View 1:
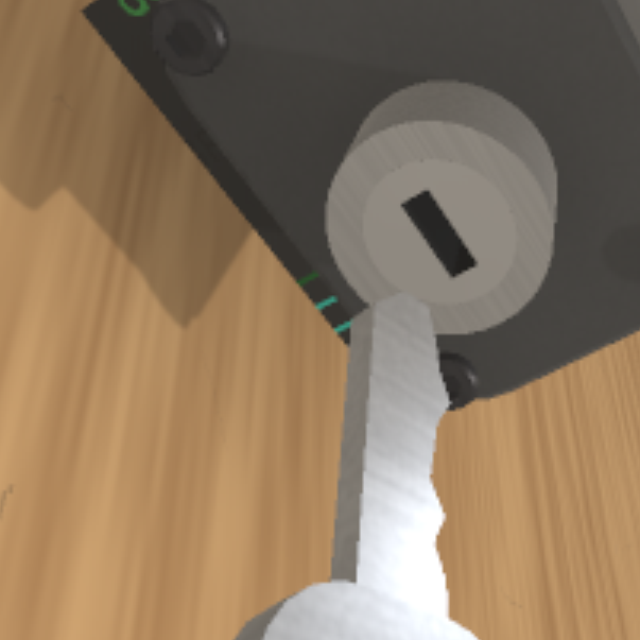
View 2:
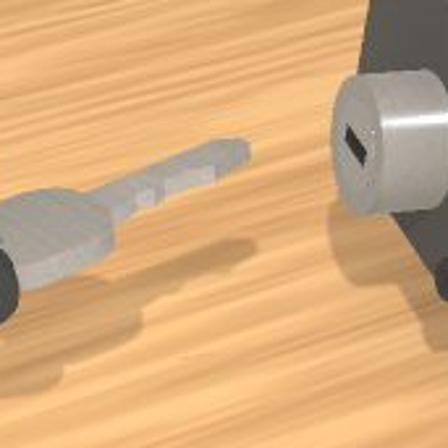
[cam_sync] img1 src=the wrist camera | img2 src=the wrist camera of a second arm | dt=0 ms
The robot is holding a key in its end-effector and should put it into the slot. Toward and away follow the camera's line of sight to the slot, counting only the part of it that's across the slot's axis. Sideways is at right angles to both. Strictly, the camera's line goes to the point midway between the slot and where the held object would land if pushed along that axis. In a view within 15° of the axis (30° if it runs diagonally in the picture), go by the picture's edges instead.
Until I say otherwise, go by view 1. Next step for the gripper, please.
Tilt the key's back end 10.5° left and 17.9° toward the camera, pivoting on its tip. Twist it 11.1° clockwise, as seen from its back end. Move the key 1.0 mm right and 1.1 mm away from the camera. Then push it straight in.
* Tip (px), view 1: (405, 306)
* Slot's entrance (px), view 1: (440, 234)
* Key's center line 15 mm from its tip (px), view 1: (397, 469)
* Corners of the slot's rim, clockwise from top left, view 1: (400, 204), (427, 188), (478, 264), (451, 278)
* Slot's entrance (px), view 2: (355, 145)
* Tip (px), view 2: (245, 148)
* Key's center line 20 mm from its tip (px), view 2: (131, 195)
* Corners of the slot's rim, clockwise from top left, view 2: (347, 123), (367, 151), (363, 168), (344, 140)
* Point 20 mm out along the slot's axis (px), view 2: (225, 156)
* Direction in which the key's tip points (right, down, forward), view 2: [0.86, -0.39, 0.32]
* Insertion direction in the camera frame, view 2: [0.98, -0.10, 0.15]
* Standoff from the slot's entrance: 16.5 mm
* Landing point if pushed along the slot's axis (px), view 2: (352, 139)
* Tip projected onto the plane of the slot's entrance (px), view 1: (432, 219)

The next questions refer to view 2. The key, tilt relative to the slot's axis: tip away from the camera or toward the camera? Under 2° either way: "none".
Away

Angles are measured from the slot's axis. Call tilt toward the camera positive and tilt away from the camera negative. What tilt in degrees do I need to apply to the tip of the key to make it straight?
+13.6°

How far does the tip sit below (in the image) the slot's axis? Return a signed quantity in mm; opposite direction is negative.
-1.0

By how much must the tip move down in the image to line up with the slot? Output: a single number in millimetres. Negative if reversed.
1.0
